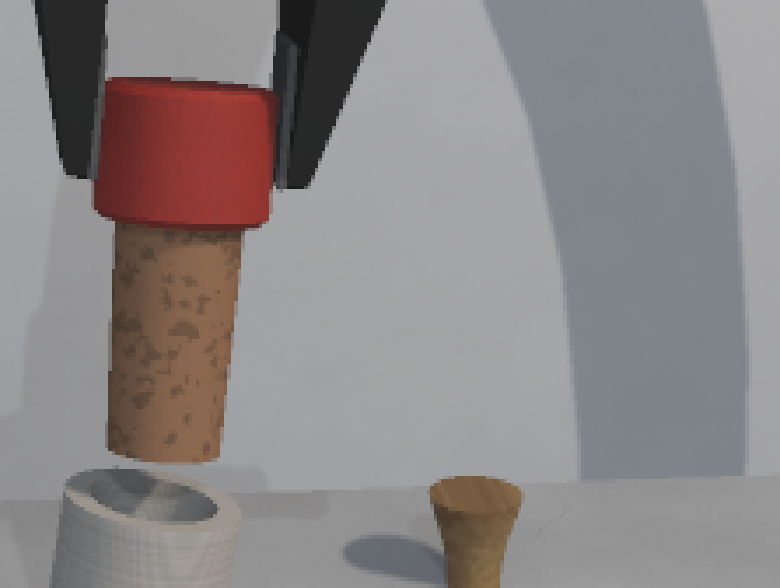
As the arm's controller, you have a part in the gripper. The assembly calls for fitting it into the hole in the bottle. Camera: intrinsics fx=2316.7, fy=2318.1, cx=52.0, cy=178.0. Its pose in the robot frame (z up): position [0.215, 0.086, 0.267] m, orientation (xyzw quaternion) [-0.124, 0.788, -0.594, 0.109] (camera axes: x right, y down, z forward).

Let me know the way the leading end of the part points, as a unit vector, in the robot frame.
[0.03, 0.18, -0.98]
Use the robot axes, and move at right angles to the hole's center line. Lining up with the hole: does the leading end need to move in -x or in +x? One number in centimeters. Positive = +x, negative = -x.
0.02
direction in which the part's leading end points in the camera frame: [-0.07, 0.99, 0.11]
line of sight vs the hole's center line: 71 degrees
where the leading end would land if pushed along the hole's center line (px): (155, 499)
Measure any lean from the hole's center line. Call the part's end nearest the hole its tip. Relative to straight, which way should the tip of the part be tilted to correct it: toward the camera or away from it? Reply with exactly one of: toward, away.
away
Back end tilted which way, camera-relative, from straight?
Away from the camera.
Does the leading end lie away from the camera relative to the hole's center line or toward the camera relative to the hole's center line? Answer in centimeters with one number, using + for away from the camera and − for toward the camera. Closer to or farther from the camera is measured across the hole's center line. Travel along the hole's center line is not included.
0.01
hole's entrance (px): (153, 499)
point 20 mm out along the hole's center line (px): (176, 349)
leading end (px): (163, 450)
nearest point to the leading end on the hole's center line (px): (161, 450)
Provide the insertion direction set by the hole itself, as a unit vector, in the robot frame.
[0.13, 0.12, -0.98]
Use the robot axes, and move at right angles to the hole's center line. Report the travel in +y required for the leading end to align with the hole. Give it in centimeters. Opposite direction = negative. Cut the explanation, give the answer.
0.02
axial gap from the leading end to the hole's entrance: 0.66 cm
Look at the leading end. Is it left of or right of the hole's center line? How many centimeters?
0.03 cm right
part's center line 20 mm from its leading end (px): (174, 295)
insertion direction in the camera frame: [-0.14, 0.97, 0.20]
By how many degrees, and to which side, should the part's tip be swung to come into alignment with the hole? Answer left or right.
5 degrees, left
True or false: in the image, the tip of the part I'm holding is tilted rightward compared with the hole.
True
